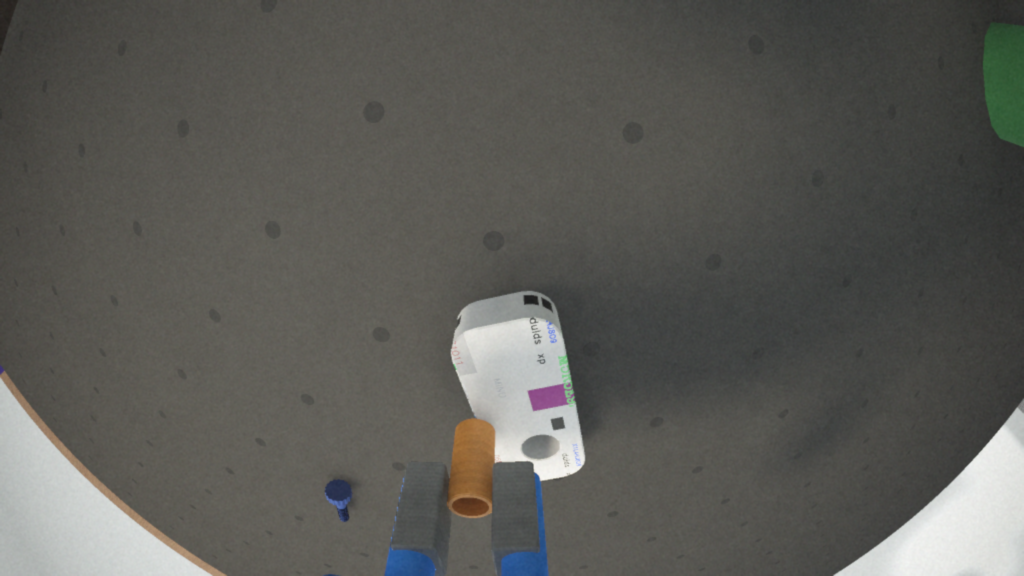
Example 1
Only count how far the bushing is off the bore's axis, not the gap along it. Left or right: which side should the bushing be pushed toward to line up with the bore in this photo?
right
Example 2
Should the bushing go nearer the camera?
No
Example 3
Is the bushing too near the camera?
Yes
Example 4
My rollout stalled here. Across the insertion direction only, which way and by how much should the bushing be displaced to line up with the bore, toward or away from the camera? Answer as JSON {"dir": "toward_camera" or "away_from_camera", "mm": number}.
{"dir": "away_from_camera", "mm": 9.5}
